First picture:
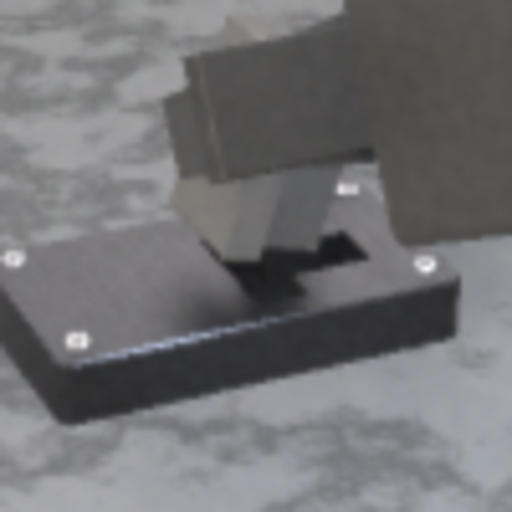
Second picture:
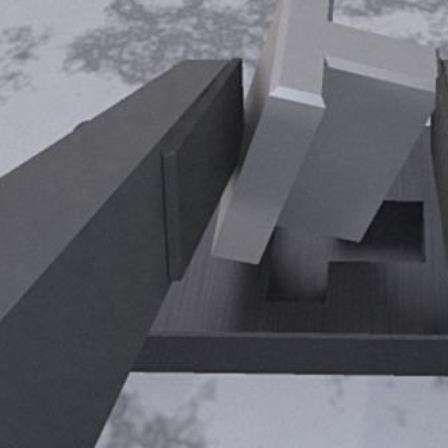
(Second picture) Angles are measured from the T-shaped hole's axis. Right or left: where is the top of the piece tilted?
right
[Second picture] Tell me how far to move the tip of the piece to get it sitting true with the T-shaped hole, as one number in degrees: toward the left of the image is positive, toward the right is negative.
-18°
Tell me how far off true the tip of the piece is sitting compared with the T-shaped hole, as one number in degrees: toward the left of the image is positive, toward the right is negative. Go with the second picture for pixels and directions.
18°
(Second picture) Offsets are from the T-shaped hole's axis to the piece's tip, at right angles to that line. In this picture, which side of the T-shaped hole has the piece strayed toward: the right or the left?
It has strayed toward the left.
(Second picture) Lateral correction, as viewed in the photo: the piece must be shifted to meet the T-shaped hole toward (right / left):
Right
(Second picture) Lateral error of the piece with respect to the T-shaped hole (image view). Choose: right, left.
Left
